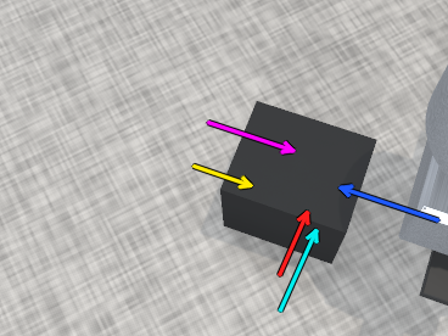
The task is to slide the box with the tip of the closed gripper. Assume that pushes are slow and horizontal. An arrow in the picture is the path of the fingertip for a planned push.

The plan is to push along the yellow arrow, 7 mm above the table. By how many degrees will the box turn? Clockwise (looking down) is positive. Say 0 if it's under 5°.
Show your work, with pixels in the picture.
The push goes from (194, 166) to (250, 185).
In the picture, it goes mostly right.
The center of mass is at (295, 185). Projected to the push's height, it's at (292, 199).
The push's line passes through the center of mass.
Pushing right, through the center of mass, slides it with almost no turn.
Answer: 0
